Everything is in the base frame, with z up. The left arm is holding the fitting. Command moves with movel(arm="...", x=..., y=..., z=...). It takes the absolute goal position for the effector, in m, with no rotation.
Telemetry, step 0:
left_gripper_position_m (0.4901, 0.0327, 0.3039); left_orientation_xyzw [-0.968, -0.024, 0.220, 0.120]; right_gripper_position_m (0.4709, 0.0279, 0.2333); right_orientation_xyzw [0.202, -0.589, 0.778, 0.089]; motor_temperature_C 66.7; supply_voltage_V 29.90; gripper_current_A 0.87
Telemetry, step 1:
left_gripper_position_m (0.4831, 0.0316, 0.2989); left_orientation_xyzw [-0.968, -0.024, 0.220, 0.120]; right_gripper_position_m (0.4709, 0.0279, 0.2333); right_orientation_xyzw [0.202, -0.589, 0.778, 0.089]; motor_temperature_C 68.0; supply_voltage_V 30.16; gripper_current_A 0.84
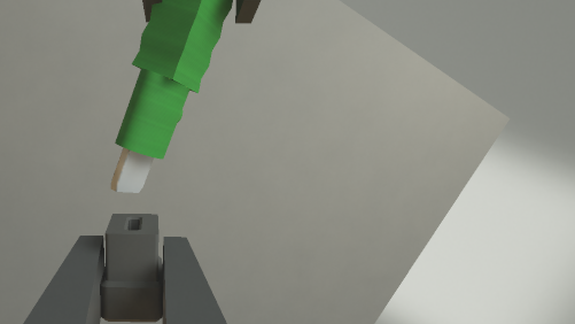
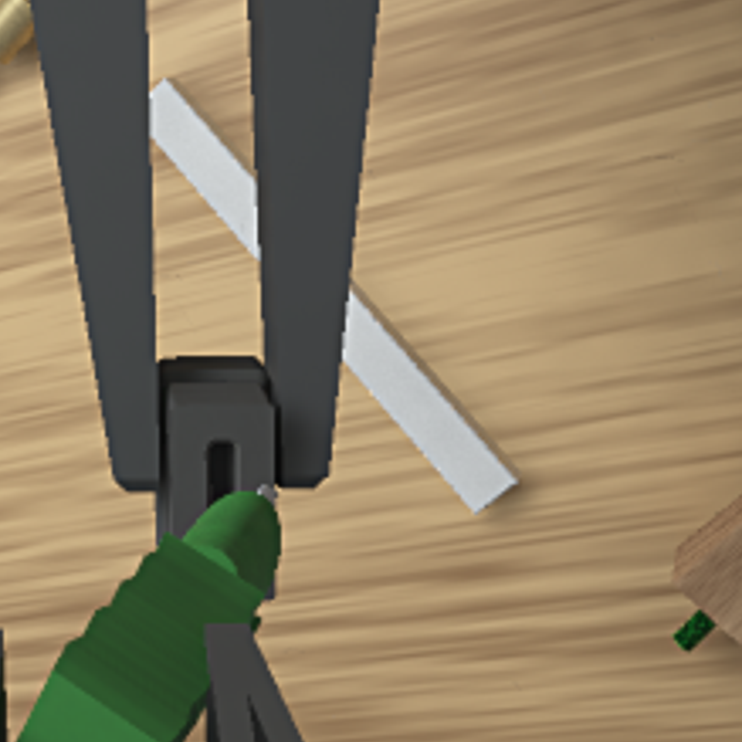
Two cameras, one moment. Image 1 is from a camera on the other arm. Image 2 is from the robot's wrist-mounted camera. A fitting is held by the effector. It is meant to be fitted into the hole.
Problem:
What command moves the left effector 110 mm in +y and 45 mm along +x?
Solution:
movel(arm="left", x=0.5281, y=0.1416, z=0.2989)
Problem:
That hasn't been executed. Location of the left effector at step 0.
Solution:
(0.4901, 0.0327, 0.3039)
